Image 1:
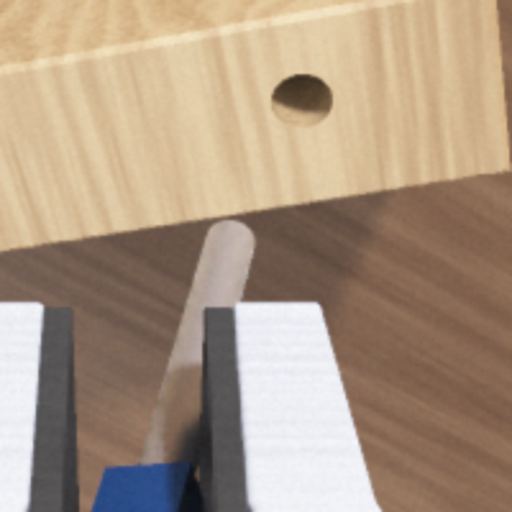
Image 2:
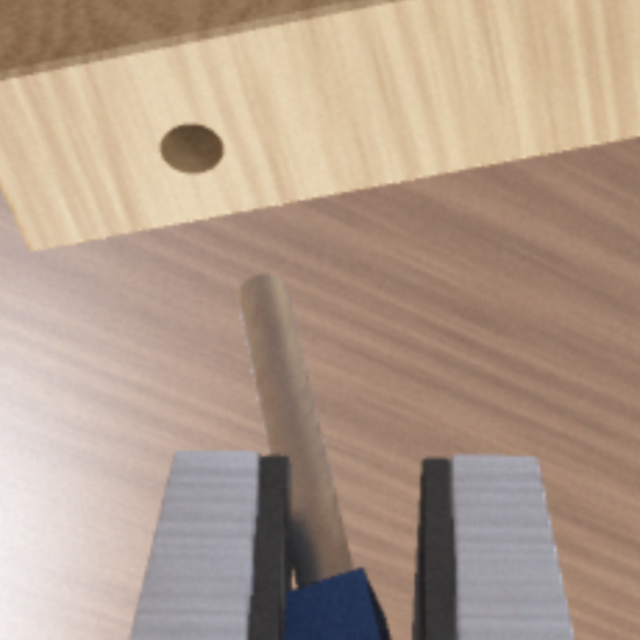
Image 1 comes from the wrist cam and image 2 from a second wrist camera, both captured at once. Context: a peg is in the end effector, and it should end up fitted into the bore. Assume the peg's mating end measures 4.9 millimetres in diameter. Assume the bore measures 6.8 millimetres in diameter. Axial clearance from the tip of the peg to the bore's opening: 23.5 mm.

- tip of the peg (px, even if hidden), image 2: [261, 289]
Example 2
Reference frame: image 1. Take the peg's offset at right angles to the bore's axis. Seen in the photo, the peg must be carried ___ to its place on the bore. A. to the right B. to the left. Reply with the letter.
A
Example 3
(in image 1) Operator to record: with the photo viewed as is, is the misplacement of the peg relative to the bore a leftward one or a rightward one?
Leftward
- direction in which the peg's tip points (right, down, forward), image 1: [0.20, -0.65, 0.73]
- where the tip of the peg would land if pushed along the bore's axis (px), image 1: [232, 112]
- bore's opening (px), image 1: [301, 101]
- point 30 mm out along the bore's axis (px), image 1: [310, 265]
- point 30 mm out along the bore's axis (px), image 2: [181, 351]
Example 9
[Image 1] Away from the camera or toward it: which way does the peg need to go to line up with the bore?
toward
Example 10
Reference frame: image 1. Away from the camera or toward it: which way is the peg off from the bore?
away
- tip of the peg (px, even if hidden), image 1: [231, 237]
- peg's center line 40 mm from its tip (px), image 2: [337, 634]
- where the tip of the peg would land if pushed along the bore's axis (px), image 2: [262, 136]
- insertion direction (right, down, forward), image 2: [-0.04, -0.68, 0.73]
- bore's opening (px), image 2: [192, 149]
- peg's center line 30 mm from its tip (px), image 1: [175, 437]
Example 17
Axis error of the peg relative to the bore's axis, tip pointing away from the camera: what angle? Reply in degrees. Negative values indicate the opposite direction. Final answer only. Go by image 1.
1.0
